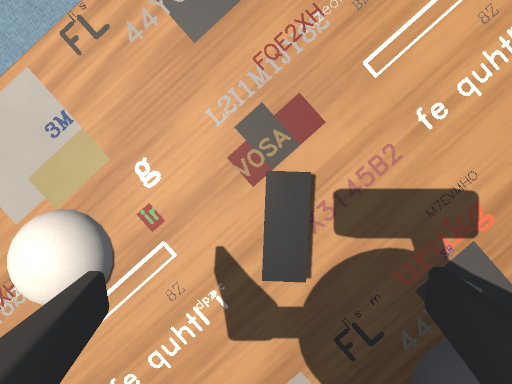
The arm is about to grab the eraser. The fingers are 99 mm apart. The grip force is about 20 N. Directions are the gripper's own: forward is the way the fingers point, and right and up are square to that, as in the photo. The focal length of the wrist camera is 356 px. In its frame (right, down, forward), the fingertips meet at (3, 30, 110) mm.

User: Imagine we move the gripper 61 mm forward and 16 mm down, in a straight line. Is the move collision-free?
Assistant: Yes
